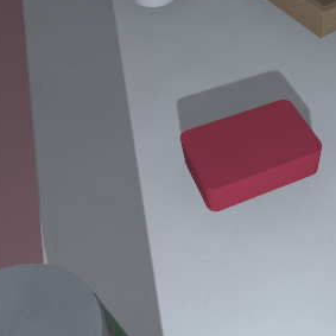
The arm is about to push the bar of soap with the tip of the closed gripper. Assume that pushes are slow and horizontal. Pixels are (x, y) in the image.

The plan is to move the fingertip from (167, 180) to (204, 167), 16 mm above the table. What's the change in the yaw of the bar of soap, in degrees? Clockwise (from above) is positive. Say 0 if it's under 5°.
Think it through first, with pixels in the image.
In the image, it goes mostly right.
The center of mass is at (251, 153).
The push's line passes through the center of mass.
Pushing right, through the center of mass, slides it with almost no turn.
Answer: 0
